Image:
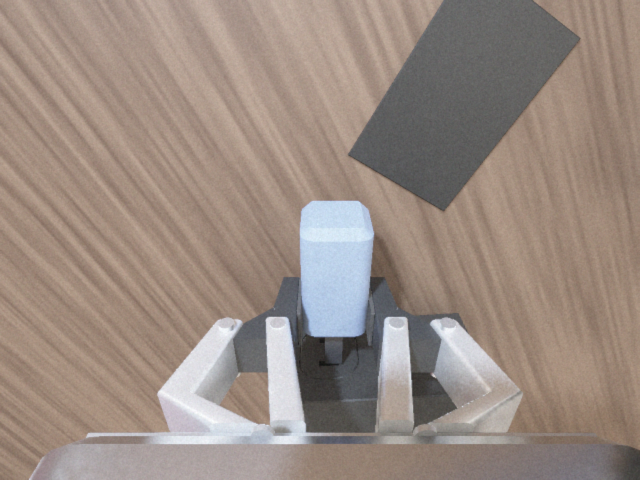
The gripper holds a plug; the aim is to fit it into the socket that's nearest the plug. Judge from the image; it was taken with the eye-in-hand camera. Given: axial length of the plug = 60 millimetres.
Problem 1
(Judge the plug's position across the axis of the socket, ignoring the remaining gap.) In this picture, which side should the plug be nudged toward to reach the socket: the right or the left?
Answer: It should be nudged toward the left.
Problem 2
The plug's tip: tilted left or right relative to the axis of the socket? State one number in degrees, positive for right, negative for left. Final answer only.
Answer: -5
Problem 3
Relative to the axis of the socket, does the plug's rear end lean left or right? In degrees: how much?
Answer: Right, 5°
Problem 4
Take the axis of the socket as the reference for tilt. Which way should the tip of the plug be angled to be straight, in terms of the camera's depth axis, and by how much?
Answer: Toward the camera, 5°
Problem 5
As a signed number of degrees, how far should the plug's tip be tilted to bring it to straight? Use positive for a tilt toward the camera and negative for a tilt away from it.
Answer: +5°
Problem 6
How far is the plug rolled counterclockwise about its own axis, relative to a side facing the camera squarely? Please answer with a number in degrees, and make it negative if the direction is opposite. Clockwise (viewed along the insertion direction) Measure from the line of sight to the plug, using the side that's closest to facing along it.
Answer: 3
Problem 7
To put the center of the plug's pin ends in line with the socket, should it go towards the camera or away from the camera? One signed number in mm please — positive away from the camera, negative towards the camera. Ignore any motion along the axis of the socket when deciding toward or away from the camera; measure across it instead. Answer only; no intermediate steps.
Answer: 2
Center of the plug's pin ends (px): (332, 349)
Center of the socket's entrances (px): (328, 351)
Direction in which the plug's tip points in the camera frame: [0.00, 0.85, 0.52]
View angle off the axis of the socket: 47°
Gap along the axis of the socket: 2 mm
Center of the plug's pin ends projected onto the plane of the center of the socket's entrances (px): (333, 353)
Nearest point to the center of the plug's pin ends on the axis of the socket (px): (328, 347)
